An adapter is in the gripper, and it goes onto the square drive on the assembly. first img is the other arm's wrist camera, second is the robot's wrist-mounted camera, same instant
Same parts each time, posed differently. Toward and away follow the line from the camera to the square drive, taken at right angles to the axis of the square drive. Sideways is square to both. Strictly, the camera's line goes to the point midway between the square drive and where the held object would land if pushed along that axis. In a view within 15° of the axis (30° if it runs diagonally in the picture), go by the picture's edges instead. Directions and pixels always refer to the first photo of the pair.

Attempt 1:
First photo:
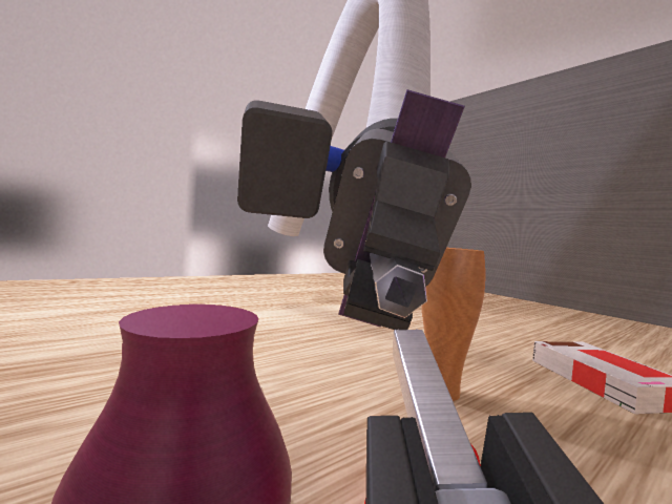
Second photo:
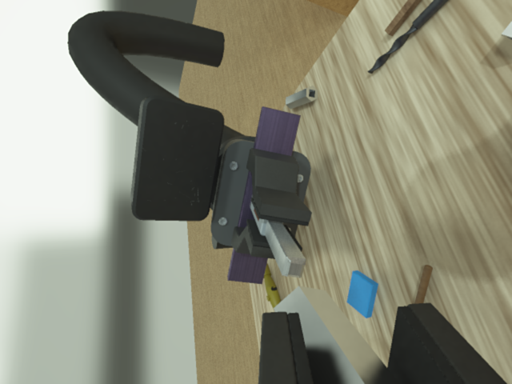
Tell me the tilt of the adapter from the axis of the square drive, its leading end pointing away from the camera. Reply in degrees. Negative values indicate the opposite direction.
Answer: -10

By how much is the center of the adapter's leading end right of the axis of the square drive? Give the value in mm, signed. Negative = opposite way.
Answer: 2.6

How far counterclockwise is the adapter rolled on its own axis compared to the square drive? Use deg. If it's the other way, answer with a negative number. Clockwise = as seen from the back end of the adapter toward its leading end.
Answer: 21
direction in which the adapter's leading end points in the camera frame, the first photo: [-0.04, 0.18, -0.98]
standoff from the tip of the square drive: 16.6 mm

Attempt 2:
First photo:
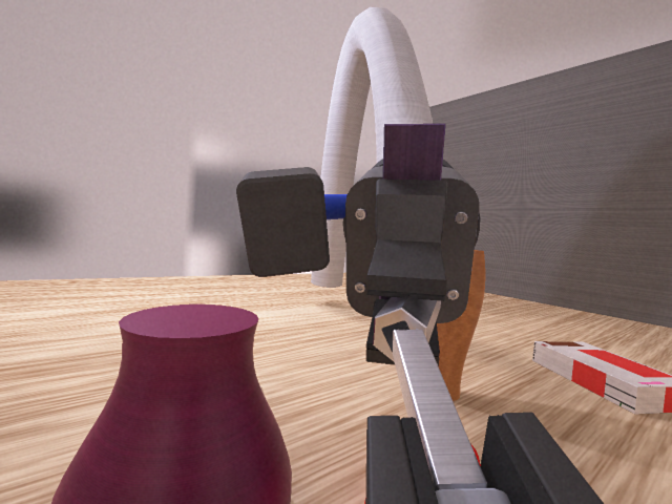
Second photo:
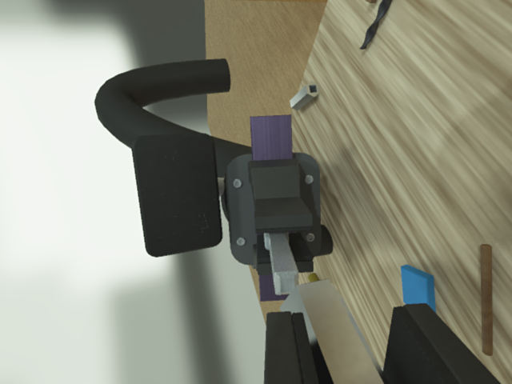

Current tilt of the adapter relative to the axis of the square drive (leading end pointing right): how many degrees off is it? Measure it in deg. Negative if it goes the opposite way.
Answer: -18

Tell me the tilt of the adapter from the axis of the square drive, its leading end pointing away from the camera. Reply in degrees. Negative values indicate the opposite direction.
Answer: -16

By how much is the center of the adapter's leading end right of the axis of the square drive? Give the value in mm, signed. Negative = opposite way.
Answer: -1.5

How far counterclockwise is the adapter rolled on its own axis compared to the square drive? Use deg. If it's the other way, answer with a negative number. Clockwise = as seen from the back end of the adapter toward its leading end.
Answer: -28
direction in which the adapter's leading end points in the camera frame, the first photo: [-0.37, 0.16, -0.92]
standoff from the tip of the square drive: 7.4 mm

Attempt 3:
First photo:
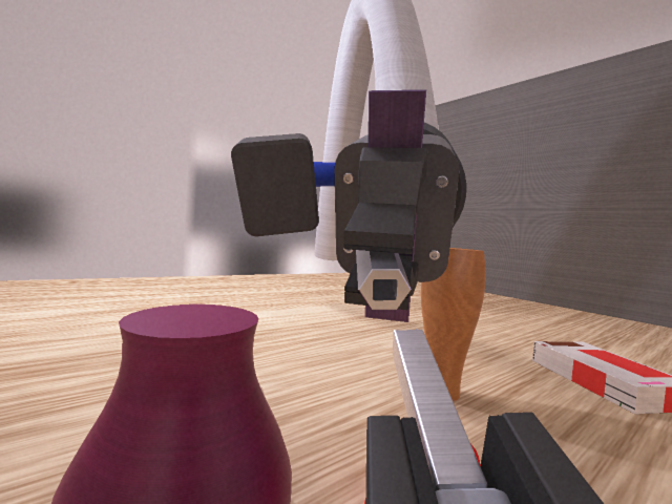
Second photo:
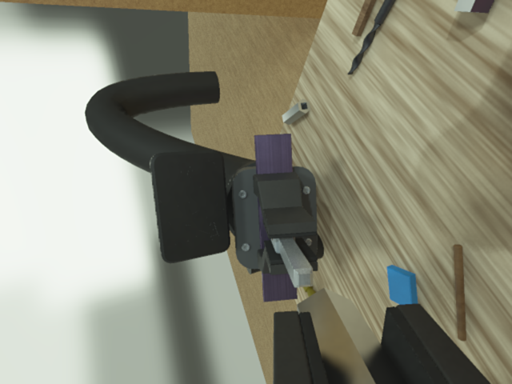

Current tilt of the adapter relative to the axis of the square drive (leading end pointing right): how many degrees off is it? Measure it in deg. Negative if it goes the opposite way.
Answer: -2

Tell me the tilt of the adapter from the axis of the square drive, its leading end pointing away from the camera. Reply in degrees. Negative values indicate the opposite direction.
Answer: 2

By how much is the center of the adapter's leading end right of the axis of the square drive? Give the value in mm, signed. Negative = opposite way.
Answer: -1.5

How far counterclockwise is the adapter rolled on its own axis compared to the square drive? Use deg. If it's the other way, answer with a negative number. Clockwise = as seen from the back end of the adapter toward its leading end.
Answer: 0
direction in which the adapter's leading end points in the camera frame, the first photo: [-0.01, 0.37, -0.93]
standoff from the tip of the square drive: 22.3 mm

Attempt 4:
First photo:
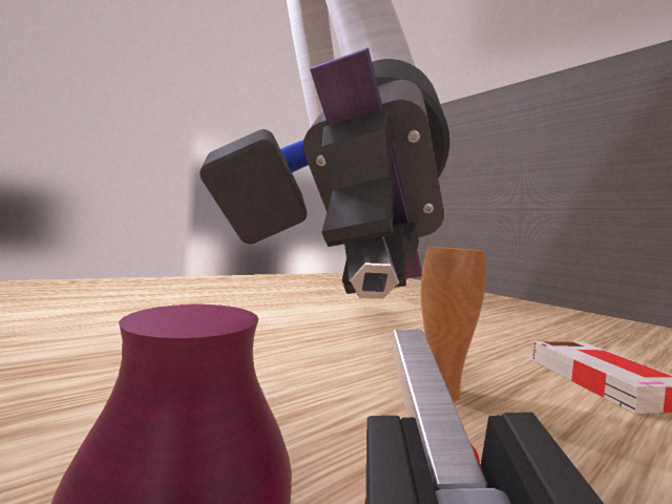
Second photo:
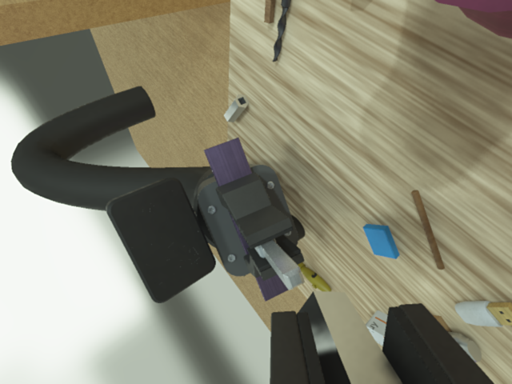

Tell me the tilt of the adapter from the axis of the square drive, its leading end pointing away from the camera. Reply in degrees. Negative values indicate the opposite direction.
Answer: 13

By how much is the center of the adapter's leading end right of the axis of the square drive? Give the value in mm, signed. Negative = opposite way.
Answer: -3.7

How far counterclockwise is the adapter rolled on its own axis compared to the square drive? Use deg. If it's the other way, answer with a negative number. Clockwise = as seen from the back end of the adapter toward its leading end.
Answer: 6
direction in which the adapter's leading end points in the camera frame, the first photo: [0.07, 0.53, -0.85]
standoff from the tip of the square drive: 26.3 mm

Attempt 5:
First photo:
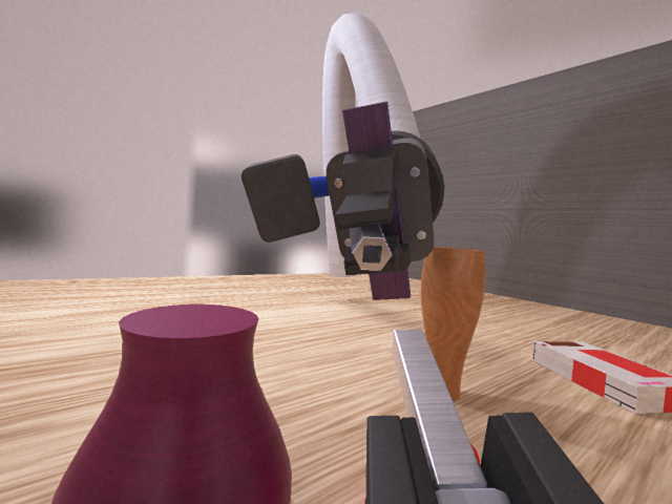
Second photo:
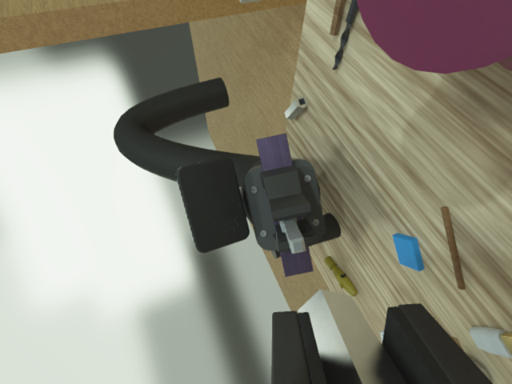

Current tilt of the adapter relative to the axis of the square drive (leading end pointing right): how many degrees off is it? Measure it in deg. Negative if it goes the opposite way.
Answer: 0

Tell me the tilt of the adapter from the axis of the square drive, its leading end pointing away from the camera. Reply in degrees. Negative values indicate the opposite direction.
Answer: 0

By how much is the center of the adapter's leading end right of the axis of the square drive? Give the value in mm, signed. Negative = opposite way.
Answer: -2.3

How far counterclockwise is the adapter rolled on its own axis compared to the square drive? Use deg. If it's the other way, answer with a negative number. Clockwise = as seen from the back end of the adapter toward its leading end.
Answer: 4
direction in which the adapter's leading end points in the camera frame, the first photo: [0.02, 0.33, -0.94]
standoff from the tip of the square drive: 52.3 mm
